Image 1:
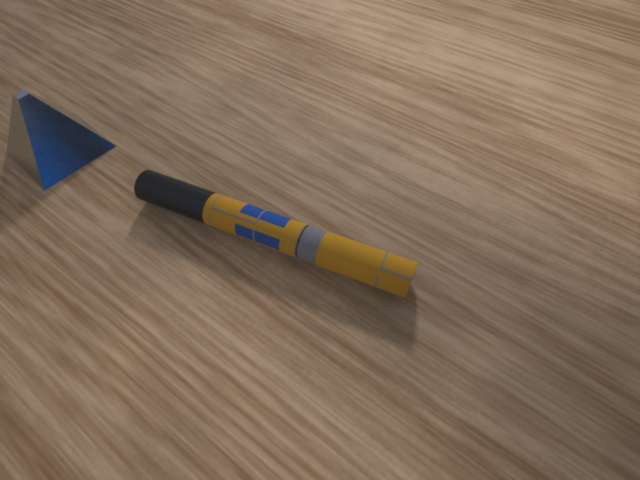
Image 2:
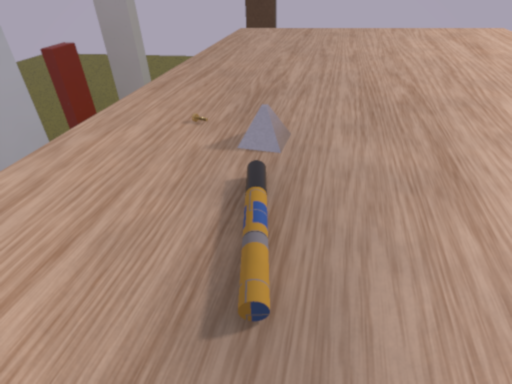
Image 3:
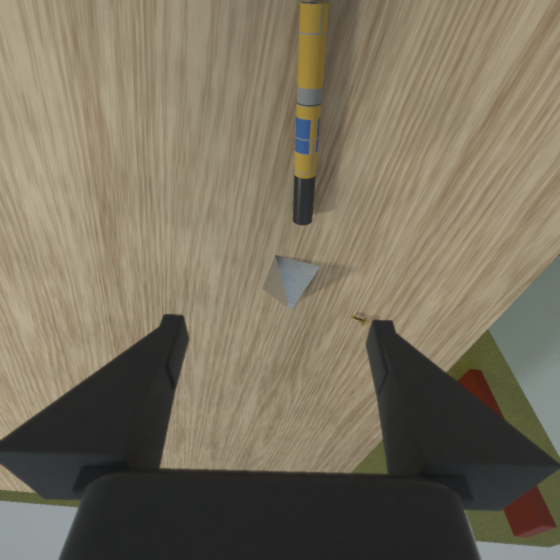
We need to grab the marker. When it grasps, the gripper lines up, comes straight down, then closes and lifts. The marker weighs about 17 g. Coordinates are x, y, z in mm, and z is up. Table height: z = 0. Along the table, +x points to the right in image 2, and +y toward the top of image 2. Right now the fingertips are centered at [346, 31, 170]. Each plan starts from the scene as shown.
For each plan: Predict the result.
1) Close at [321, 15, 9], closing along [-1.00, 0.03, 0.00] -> It's held firmly, and lifts cleanly.
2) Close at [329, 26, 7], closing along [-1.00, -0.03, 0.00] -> It's held firmly, and lifts cleanly.
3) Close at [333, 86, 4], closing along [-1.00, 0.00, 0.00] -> It's held firmly, and lifts cleanly.
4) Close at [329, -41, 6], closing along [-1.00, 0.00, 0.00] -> It's held firmly, and lifts cleanly.
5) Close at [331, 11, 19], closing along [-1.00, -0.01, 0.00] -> The fingers miss it, and close on air.
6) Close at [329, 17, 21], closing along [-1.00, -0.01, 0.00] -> The fingers miss it, and close on air.
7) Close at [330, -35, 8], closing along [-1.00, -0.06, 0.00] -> It's held firmly, and lifts cleanly.
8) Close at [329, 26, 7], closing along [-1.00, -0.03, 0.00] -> It's held firmly, and lifts cleanly.
